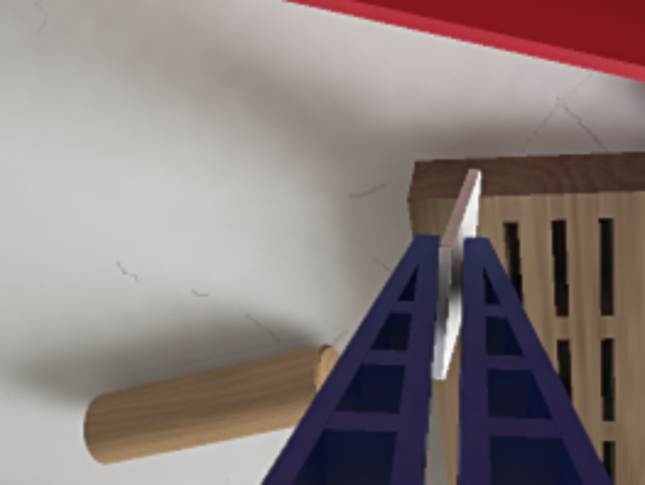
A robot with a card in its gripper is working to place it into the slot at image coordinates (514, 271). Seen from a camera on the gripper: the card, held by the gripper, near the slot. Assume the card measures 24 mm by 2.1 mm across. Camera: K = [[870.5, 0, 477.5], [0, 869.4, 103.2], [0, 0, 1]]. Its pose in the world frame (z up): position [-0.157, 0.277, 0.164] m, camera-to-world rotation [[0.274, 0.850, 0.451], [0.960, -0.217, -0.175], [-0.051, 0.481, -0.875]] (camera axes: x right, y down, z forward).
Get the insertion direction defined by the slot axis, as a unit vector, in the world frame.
[0.00, 0.00, -1.00]
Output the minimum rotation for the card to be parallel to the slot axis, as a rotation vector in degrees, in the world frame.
[-2, 12, 0]
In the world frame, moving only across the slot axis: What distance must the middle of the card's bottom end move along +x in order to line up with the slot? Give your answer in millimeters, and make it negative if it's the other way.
15.1
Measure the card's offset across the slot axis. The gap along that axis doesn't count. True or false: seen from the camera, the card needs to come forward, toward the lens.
False
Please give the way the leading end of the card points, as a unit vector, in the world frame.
[0.21, 0.03, -0.98]
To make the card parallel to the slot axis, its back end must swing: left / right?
Right
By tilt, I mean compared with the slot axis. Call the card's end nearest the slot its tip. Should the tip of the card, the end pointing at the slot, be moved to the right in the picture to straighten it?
No
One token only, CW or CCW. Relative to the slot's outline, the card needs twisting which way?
CCW
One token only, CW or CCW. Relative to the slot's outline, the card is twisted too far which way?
CW
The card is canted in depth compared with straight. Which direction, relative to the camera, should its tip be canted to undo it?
Toward the camera
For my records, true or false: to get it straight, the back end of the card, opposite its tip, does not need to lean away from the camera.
False
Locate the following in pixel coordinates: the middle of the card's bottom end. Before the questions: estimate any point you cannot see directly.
[470, 226]
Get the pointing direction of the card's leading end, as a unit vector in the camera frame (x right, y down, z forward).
[0.14, -0.30, 0.94]
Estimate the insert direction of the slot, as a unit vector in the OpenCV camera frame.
[0.05, -0.48, 0.88]
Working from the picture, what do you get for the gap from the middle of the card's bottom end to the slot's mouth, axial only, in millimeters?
3.3
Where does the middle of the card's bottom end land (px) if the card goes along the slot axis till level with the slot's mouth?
[471, 216]
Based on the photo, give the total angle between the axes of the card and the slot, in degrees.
12.1
